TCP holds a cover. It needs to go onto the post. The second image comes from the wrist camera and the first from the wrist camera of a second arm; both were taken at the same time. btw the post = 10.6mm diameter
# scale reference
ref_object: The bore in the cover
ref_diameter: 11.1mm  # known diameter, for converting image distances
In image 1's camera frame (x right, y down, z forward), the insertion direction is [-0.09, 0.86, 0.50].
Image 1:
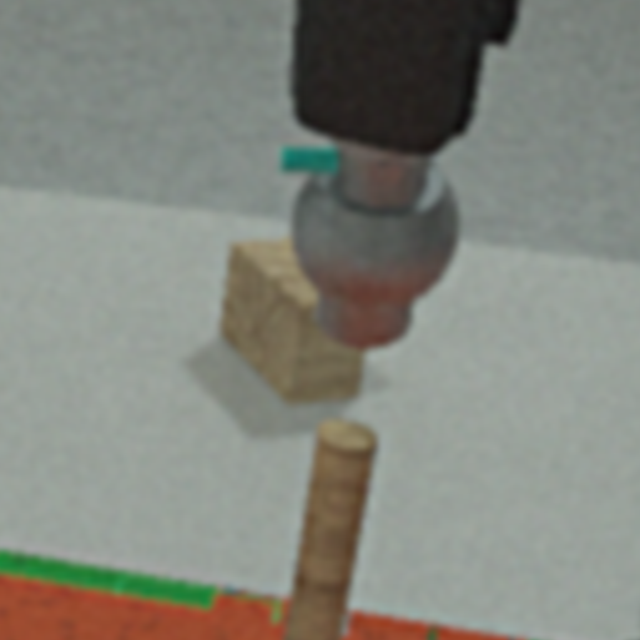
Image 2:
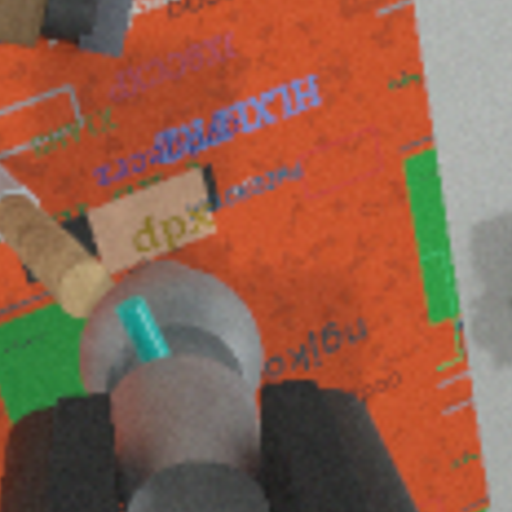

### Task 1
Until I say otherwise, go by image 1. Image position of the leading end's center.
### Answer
(363, 318)
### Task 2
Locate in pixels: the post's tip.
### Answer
(348, 433)
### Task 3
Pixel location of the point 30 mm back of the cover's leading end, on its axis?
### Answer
(381, 173)
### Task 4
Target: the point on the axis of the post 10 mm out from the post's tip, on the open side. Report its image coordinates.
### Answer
(357, 381)
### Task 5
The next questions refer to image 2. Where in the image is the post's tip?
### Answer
(86, 290)
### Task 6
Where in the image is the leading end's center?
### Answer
(161, 305)
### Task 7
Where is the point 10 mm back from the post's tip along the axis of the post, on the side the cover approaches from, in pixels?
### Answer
(104, 309)
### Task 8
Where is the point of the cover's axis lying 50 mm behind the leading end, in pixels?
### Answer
(188, 468)
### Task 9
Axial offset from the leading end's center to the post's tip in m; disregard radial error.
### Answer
0.0182 m
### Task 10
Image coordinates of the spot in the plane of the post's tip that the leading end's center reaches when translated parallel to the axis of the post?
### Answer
(123, 271)
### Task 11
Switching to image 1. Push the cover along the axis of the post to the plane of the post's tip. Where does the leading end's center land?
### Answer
(347, 413)
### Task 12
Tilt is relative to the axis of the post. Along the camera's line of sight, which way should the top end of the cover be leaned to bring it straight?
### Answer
Away from the camera
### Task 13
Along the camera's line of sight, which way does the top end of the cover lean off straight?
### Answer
Toward the camera
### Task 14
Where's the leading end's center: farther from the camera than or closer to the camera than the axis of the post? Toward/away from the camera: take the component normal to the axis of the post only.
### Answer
Farther
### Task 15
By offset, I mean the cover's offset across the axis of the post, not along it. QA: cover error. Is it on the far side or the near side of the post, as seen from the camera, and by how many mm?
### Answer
Far side, 7.6 mm
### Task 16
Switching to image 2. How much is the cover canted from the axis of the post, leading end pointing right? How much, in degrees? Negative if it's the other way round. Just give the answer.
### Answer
+18
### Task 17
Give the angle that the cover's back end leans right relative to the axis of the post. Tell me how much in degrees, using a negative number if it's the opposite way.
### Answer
-18
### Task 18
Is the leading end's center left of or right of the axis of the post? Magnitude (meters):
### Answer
Right, 0.0071 m
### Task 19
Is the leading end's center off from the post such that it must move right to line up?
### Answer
No
